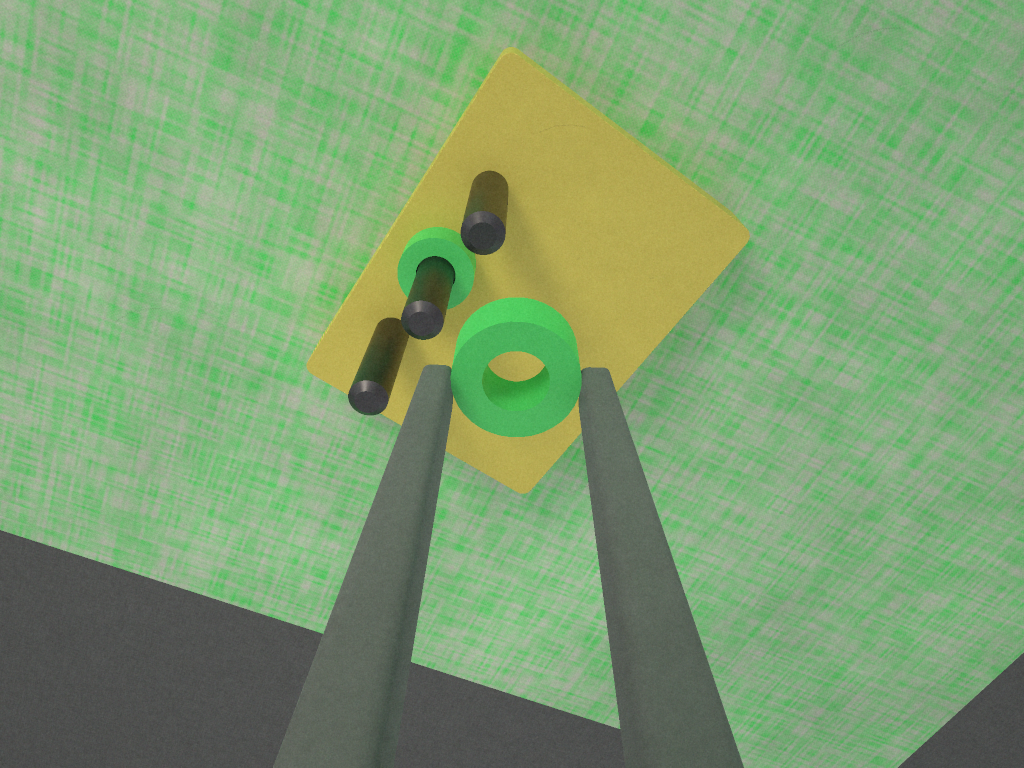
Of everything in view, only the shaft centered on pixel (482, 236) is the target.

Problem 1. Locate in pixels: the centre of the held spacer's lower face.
(516,353)
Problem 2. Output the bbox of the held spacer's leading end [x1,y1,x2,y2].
[455, 296, 577, 406]
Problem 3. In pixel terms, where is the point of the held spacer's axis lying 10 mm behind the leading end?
(516,380)
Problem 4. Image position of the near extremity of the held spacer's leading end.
(522,296)
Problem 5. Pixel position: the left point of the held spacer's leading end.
(455,348)
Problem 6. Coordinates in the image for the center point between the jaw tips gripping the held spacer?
(515,386)
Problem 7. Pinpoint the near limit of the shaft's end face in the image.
(483,222)
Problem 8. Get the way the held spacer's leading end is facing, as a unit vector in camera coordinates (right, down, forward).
[0.01, -0.47, 0.88]
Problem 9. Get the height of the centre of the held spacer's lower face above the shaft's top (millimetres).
46.9 mm
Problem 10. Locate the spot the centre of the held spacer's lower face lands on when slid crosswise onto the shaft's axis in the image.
(469,318)
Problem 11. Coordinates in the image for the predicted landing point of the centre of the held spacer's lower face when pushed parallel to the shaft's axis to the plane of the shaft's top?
(518,264)
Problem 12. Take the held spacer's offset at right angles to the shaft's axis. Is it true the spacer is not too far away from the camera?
No
